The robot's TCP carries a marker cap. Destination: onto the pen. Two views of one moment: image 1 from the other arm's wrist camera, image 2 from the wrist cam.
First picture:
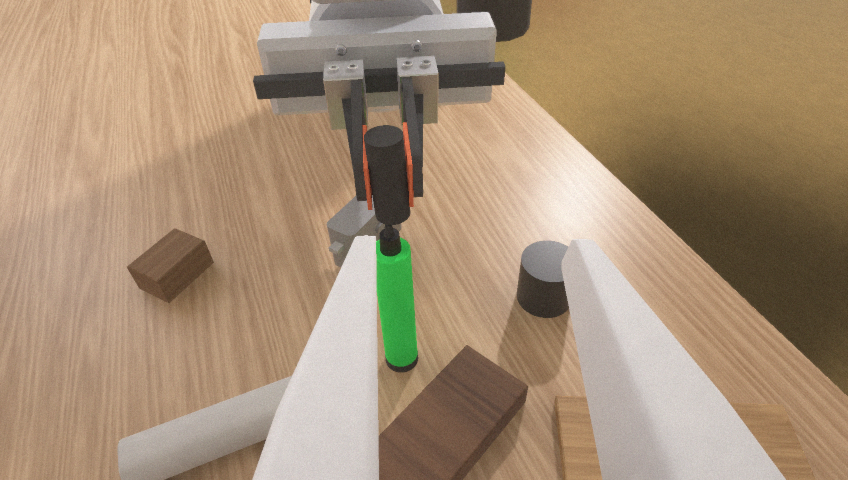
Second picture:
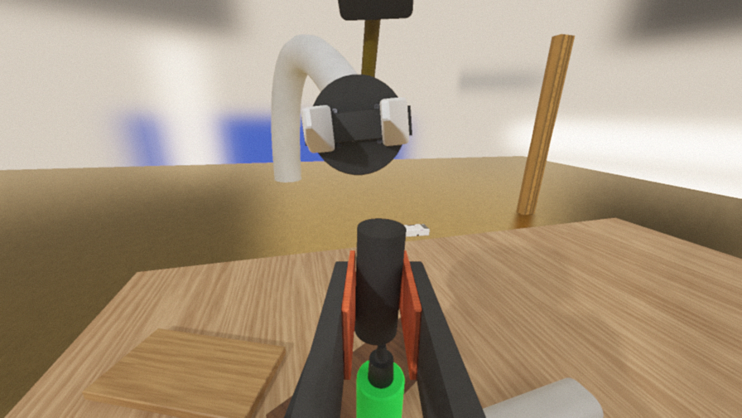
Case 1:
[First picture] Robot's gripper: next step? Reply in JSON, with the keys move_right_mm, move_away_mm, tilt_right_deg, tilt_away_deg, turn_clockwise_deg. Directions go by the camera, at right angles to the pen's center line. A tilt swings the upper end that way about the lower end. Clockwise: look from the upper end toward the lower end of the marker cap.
{"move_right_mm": -2.2, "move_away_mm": 0.7, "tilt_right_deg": 1, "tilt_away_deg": -1, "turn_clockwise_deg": 0}
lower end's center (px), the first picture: (393, 214)
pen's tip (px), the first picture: (388, 224)
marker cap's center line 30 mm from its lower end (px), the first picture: (385, 149)
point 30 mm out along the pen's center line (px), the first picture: (382, 163)
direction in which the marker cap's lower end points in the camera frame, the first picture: [0.05, 0.73, 0.68]
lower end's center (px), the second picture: (375, 329)
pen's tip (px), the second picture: (381, 345)
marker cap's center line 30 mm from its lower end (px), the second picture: (380, 245)
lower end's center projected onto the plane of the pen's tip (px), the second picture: (375, 343)
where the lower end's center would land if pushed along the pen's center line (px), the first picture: (394, 225)

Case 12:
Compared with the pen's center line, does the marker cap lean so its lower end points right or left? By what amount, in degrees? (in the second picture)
left, 1 degree

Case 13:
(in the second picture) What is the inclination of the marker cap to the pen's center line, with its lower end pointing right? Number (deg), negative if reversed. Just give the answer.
-1
